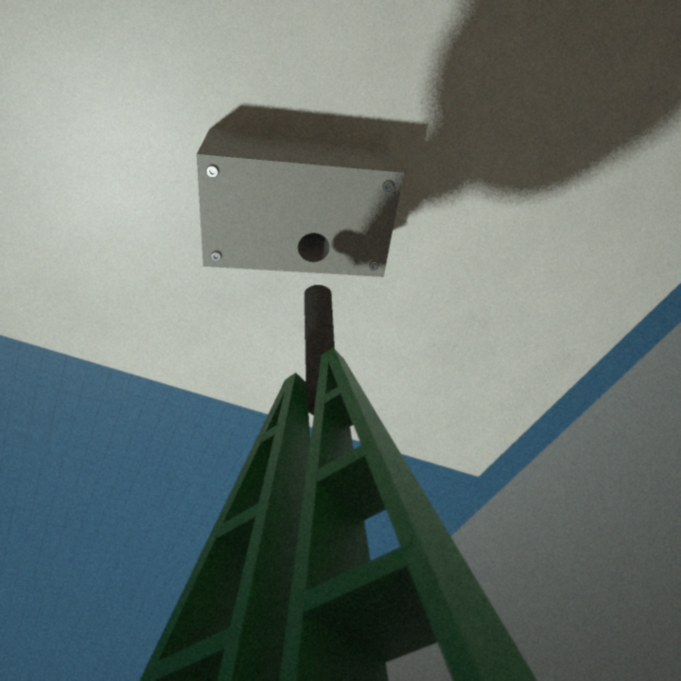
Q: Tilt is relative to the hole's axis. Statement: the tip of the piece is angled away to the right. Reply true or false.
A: true

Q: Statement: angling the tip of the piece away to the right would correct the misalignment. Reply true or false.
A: false

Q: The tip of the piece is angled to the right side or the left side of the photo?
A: It is angled to the right side.

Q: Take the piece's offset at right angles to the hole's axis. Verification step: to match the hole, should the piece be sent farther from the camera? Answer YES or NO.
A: NO

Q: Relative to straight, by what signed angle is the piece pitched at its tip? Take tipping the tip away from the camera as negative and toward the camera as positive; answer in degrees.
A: +20°
